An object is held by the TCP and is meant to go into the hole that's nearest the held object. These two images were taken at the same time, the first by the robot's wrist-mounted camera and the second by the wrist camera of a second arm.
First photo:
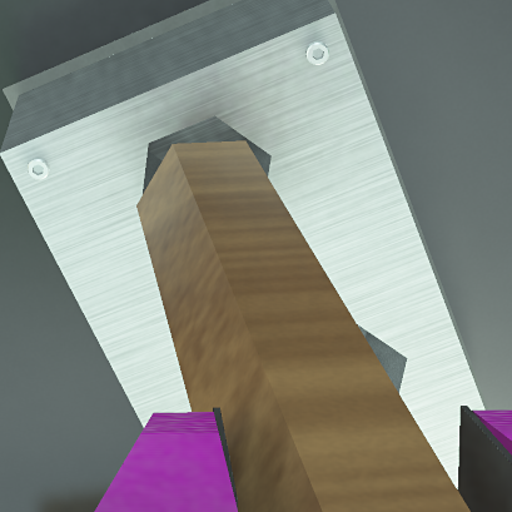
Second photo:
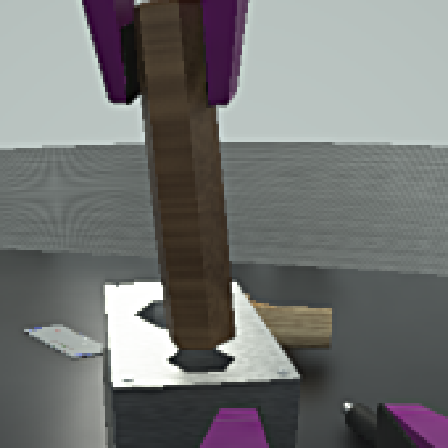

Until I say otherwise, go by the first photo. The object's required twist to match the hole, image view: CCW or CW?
CCW

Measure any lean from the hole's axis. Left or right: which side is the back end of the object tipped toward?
Right

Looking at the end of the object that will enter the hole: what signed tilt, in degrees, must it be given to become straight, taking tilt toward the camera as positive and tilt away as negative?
2°

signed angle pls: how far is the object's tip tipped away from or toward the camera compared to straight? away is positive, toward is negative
+2°

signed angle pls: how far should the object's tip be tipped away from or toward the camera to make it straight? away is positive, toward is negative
-2°
